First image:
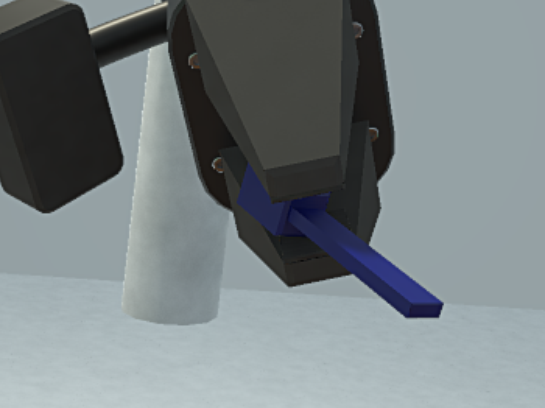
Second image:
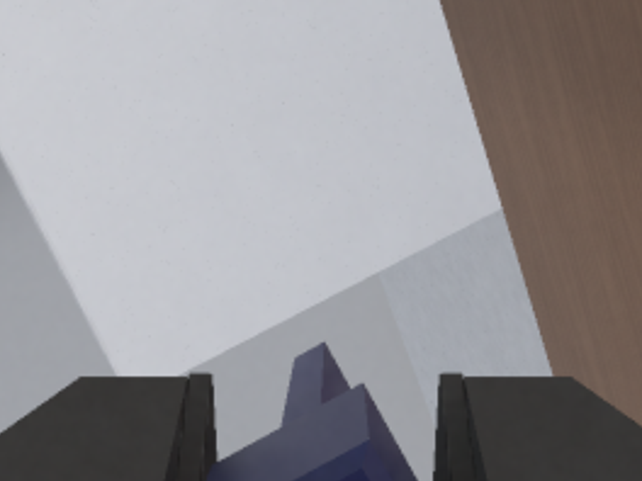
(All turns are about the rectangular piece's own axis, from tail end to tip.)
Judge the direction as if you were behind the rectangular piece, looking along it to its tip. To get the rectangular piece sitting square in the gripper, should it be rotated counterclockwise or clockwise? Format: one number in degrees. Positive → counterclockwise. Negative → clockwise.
-29

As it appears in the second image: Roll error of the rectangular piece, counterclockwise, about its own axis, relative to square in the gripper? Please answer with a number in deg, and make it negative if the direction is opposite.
29

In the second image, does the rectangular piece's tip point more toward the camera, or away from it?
Away

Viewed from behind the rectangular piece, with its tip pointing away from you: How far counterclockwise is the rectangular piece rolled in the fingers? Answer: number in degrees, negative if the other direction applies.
29
